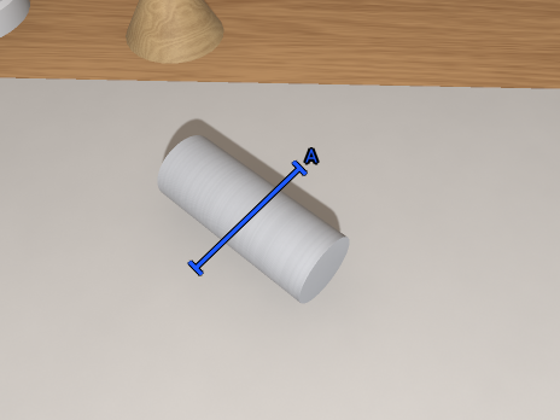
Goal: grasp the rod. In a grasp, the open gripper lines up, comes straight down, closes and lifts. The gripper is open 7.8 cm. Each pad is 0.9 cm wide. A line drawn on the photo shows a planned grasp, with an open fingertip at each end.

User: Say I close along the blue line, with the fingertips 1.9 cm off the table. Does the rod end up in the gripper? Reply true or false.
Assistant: true
